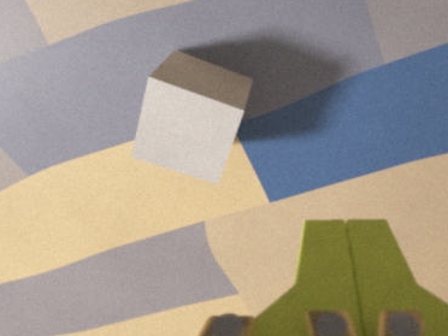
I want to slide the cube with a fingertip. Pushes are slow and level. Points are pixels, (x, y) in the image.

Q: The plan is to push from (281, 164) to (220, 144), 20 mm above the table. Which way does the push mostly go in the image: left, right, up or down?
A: left

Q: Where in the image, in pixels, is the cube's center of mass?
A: (196, 115)

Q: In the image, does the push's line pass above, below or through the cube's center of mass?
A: Below it

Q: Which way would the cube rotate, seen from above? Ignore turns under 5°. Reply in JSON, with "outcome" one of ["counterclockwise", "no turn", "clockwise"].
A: {"outcome": "clockwise"}
